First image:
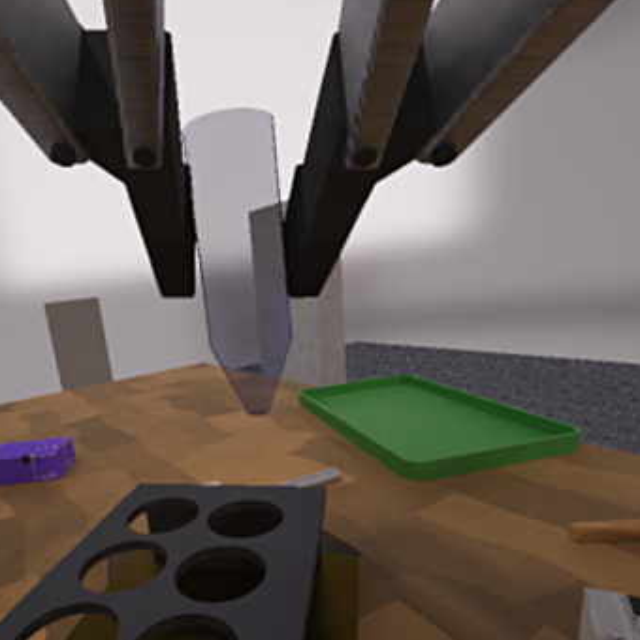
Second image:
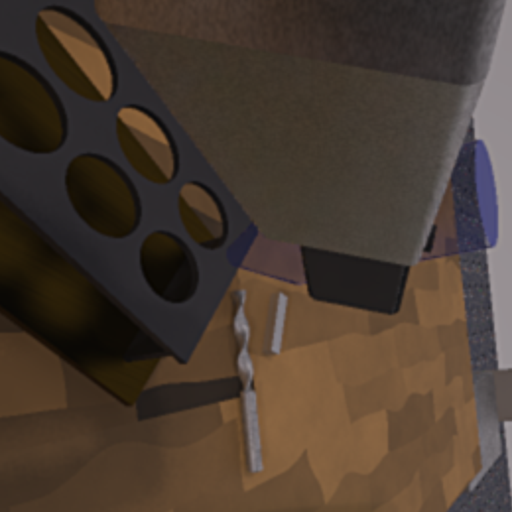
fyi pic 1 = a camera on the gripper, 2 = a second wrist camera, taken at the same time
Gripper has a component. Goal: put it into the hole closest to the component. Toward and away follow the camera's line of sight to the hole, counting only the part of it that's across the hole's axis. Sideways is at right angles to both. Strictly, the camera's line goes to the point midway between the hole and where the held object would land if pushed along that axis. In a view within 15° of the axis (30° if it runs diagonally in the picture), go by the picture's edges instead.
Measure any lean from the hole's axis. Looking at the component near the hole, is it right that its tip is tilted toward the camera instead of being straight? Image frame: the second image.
Yes
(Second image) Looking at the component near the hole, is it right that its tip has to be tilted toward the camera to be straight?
No
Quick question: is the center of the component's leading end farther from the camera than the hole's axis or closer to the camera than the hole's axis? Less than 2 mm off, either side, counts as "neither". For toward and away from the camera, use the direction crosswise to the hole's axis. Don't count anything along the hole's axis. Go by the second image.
closer
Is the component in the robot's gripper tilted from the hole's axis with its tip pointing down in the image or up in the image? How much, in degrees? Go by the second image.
1 degree up
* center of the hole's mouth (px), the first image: x=245, y=517
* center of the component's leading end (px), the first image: x=258, y=414
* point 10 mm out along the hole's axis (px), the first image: x=242, y=492
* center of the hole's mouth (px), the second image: x=171, y=267
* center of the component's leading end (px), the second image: x=233, y=256
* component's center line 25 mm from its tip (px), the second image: x=294, y=241
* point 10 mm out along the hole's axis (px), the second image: x=188, y=262
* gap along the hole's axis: 40.6 mm
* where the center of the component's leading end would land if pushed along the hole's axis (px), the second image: x=153, y=277
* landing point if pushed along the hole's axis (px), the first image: x=269, y=523
